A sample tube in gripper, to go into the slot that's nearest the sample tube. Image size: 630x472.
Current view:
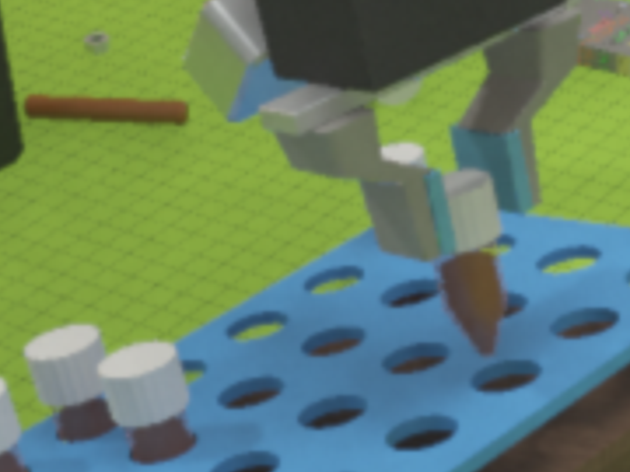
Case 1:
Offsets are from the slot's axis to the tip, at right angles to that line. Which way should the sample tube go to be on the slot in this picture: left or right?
right

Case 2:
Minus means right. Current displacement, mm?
4 mm

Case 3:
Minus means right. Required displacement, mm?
-4 mm
